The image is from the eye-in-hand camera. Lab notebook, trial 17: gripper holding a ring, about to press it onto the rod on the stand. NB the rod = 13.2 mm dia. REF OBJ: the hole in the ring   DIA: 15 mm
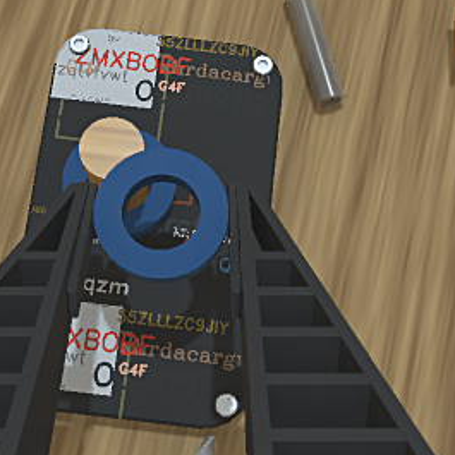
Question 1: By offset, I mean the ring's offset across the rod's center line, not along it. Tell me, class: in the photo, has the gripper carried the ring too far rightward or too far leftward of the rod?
It has carried it too far rightward.
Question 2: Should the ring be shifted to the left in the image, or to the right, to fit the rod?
It should be shifted to the left.
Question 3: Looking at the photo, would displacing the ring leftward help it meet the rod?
Yes
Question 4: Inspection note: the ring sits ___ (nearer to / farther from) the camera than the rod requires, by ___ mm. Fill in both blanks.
Nearer to, 17.2 mm
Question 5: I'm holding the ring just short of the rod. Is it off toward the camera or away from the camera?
It's off toward the camera.
